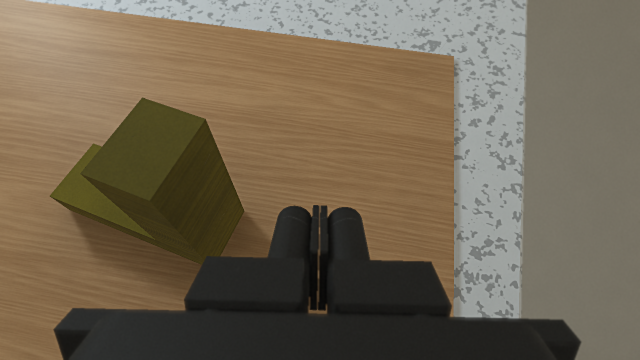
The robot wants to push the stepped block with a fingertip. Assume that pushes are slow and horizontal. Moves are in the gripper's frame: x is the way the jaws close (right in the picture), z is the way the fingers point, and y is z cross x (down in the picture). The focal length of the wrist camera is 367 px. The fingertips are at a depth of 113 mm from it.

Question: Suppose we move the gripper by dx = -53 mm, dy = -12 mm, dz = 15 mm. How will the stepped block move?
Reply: It slides along with almost no turn.

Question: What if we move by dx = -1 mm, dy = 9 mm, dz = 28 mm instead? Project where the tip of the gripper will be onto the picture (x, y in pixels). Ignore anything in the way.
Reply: [318, 214]

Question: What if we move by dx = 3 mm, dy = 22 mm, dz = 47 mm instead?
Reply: [325, 221]
